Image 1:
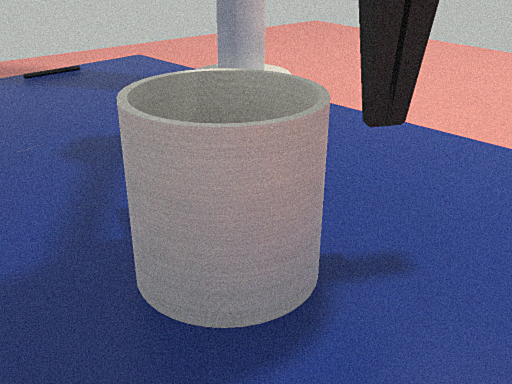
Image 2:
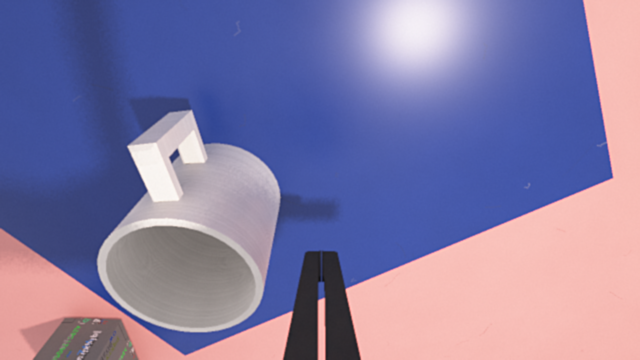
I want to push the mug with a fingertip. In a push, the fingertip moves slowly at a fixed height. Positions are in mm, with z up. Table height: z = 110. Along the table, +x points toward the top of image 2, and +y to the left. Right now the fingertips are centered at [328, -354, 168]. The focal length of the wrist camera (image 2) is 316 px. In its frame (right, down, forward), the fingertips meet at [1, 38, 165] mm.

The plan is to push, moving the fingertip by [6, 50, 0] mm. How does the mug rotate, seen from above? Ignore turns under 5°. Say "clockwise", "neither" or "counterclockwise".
neither

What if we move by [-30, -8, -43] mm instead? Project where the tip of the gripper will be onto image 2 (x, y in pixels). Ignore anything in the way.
[332, 241]

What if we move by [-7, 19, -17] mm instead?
[288, 242]

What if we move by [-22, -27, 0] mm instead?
[370, 283]

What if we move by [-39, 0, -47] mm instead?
[320, 247]
